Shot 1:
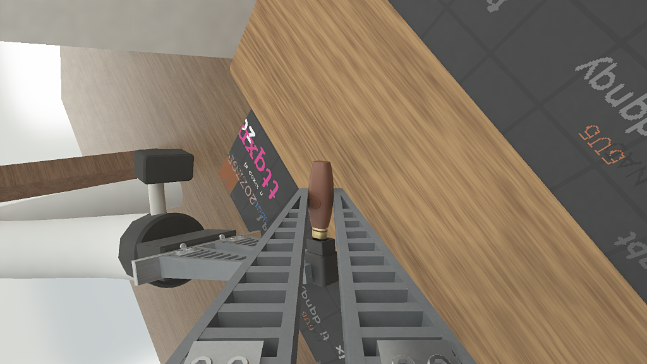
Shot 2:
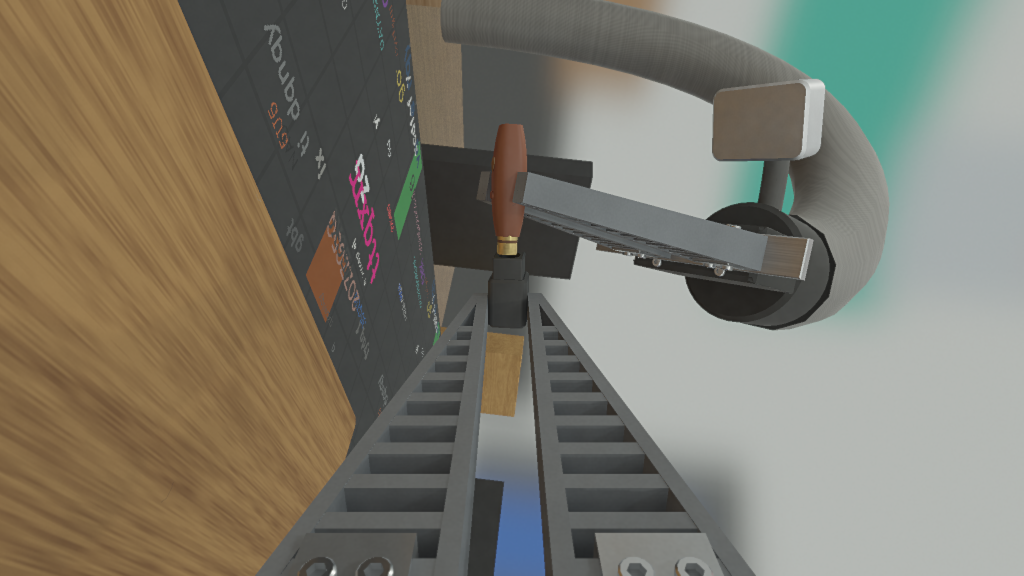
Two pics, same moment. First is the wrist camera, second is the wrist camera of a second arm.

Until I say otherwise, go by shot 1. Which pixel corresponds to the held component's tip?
[319, 236]
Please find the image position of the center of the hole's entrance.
[320, 238]
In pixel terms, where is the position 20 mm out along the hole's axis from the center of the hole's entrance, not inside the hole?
[318, 202]
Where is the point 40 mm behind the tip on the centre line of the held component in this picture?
[321, 165]
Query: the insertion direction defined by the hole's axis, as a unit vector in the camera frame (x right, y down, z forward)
[0.05, 0.99, 0.10]
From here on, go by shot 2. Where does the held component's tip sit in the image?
[506, 253]
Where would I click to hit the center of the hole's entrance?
[509, 254]
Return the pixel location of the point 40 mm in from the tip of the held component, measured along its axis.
[510, 131]
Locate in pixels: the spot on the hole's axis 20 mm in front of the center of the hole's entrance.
[509, 195]
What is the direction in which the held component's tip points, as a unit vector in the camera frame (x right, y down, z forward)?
[-0.03, 0.99, 0.16]
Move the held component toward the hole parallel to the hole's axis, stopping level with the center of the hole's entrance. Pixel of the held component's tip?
[506, 255]
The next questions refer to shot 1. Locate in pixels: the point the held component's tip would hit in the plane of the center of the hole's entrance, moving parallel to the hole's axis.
[319, 238]
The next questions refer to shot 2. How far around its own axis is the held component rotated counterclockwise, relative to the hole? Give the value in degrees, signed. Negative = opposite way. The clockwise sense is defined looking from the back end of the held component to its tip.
+17
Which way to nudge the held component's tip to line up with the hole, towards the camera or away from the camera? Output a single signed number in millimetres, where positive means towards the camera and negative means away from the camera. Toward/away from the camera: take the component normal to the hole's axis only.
-1.5
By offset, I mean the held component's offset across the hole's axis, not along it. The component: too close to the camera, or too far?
Too close
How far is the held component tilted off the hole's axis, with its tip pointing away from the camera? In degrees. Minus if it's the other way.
-7
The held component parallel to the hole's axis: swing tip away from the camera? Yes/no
Yes
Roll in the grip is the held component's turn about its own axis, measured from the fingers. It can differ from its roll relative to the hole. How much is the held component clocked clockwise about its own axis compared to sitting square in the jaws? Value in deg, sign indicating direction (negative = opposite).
+31
